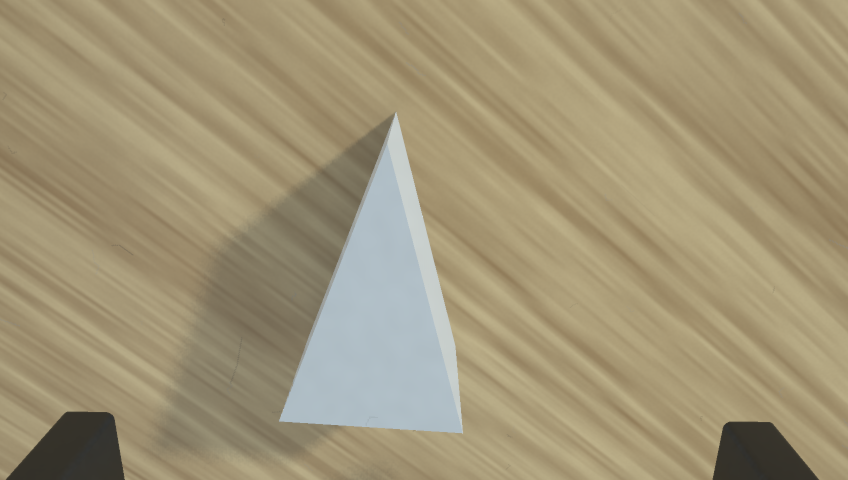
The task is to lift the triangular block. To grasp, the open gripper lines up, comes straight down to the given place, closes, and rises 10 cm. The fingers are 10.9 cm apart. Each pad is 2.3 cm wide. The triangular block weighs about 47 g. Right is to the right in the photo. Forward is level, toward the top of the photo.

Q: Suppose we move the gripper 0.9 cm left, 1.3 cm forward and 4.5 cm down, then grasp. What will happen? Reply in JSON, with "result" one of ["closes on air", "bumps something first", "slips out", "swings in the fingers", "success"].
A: {"result": "success"}
